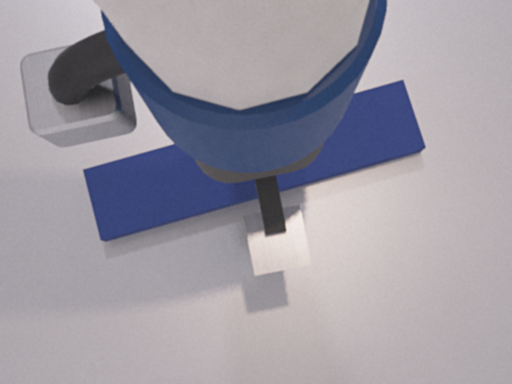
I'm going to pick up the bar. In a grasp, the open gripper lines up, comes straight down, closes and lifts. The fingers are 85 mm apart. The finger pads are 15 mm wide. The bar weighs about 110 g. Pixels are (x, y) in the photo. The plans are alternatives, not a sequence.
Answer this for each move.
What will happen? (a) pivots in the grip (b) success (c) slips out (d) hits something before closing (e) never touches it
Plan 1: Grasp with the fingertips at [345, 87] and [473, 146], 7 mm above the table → c
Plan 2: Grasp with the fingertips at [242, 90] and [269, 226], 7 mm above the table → b
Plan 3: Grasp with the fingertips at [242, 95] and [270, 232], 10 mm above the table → b
